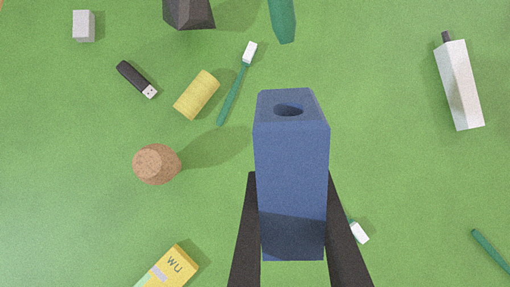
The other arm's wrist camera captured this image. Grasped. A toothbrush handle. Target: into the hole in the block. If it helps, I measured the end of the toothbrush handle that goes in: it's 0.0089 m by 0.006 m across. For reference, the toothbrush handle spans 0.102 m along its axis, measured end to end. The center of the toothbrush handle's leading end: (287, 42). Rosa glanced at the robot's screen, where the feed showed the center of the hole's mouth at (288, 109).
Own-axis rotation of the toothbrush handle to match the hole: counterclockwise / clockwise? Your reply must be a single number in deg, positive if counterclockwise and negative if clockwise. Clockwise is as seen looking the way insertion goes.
6

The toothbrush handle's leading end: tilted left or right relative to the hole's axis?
Right

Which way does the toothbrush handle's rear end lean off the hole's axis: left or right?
Left

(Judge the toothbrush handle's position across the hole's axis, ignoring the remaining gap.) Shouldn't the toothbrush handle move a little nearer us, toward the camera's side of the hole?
Yes

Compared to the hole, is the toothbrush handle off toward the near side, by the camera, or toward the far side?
Toward the far side, 2 mm.

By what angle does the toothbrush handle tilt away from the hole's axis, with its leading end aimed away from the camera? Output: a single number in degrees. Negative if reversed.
1
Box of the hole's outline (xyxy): [273, 102, 304, 116]
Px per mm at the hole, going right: 3.6
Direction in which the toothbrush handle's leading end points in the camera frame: [0.21, 0.87, 0.45]

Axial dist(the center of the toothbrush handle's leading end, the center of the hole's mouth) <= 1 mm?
No
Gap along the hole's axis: 17 mm
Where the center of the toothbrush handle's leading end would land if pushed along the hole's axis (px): (288, 107)
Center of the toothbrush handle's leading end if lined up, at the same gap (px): (287, 42)
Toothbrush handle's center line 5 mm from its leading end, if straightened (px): (286, 20)
